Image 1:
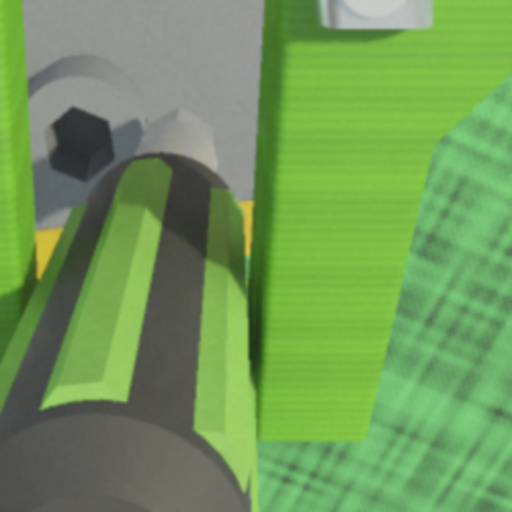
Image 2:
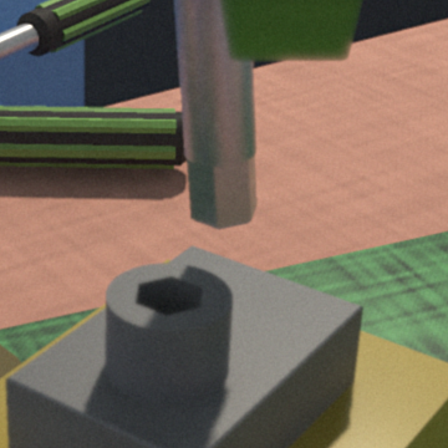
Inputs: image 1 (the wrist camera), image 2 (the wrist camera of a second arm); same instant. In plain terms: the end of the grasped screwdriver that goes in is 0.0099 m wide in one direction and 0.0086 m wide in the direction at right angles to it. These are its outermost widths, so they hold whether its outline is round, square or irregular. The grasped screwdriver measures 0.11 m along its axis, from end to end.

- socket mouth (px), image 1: (79, 145)
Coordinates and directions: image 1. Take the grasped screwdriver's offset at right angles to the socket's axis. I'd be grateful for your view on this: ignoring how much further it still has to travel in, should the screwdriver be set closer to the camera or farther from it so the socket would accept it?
farther
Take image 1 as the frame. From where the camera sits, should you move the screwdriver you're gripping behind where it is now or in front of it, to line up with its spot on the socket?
Behind
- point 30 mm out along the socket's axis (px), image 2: (175, 93)
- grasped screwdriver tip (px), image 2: (224, 215)
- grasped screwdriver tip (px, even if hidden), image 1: (179, 145)
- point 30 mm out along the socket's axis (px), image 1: (64, 222)
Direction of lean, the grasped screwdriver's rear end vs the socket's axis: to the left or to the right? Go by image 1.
left
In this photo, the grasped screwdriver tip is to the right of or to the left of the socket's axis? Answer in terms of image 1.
right
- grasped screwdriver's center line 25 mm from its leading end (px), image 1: (170, 192)
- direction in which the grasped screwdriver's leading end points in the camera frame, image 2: [0.10, 0.88, 0.46]
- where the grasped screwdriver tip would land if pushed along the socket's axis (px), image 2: (221, 256)
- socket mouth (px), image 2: (169, 295)
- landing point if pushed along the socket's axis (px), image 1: (178, 131)
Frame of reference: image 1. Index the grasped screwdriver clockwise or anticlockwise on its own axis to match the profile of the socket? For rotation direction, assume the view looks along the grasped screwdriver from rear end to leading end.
anticlockwise
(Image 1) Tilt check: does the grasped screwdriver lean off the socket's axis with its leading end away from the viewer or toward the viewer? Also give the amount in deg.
5 degrees away
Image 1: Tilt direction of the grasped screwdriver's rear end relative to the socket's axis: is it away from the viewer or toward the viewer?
toward
